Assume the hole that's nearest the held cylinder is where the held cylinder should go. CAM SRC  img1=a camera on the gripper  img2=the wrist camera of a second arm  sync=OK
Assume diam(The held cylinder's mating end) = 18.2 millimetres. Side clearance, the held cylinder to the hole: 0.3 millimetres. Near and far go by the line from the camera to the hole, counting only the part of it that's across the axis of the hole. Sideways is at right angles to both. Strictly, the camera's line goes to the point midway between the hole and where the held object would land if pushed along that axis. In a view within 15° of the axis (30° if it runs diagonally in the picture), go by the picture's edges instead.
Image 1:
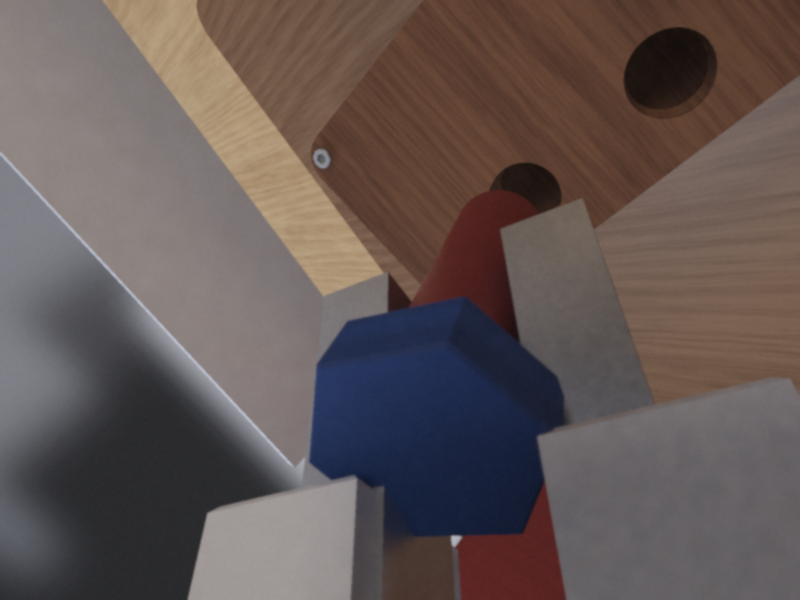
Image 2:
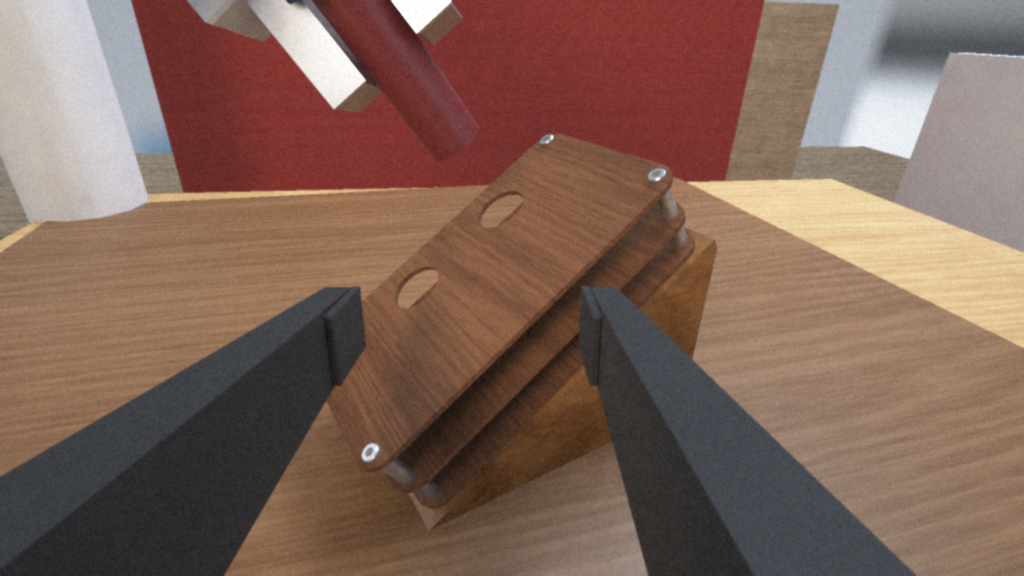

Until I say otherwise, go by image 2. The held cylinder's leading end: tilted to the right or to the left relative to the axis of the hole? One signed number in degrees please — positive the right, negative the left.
2

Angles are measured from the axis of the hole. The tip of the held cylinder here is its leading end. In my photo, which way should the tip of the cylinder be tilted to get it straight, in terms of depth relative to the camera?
Away from the camera

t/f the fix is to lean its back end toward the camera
true

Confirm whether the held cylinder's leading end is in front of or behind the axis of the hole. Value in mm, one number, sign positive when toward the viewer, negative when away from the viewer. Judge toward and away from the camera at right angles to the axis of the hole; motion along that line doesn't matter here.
1.2

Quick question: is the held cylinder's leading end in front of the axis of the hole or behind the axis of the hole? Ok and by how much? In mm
in front, 1.2 mm

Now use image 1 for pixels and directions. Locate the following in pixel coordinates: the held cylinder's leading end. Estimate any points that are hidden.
x=498, y=231

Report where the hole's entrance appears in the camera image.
x=524, y=198

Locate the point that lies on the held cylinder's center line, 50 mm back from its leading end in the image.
x=451, y=367

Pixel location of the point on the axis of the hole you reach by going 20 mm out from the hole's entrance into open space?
x=510, y=221

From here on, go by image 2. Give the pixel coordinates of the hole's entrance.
x=500, y=208

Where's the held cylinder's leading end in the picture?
x=455, y=142

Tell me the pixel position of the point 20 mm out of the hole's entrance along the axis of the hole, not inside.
x=473, y=167

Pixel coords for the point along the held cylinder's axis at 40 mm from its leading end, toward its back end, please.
x=374, y=29

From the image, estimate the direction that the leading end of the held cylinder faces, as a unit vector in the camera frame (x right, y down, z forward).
[0.51, 0.63, 0.58]

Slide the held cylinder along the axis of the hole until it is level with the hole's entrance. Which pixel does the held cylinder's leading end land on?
x=500, y=210

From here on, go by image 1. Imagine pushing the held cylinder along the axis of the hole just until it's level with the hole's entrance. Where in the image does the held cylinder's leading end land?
x=523, y=194
